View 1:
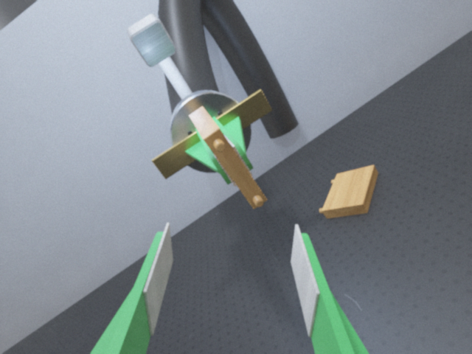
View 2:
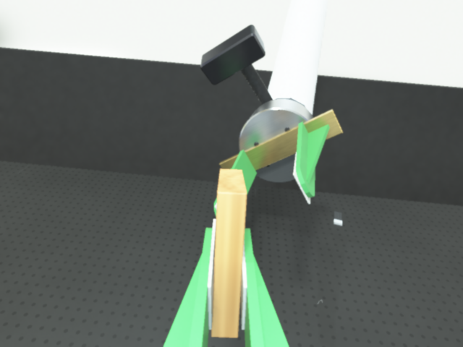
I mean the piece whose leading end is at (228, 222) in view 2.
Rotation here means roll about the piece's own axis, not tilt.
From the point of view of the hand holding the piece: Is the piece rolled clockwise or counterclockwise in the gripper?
Clockwise
